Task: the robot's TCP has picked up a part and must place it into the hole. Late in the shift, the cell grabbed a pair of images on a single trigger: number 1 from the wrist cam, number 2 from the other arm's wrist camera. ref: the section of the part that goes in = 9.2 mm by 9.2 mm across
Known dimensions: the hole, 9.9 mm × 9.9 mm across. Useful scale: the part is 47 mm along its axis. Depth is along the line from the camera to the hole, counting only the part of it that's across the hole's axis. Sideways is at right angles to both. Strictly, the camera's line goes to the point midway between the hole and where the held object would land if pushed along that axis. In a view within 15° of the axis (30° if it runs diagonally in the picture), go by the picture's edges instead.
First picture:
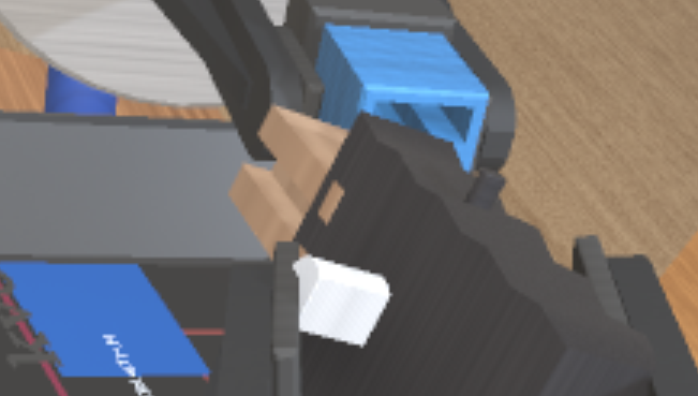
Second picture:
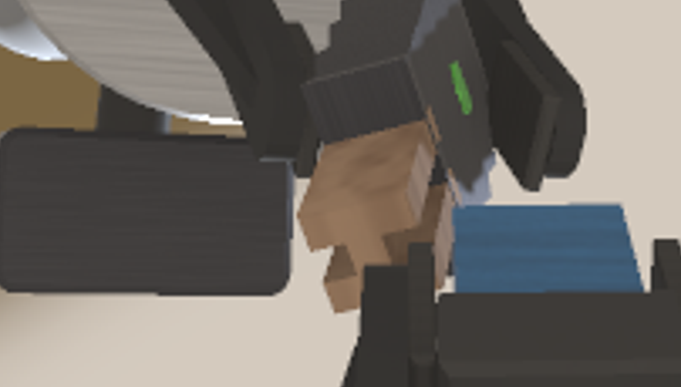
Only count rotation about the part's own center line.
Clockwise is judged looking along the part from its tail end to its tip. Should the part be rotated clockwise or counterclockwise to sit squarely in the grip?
Counterclockwise
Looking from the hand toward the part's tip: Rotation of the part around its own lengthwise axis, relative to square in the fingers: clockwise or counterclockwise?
Clockwise
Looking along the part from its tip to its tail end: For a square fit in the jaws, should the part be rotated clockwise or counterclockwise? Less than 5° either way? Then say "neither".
Clockwise
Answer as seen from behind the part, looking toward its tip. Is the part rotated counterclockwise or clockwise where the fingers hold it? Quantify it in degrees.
29° clockwise
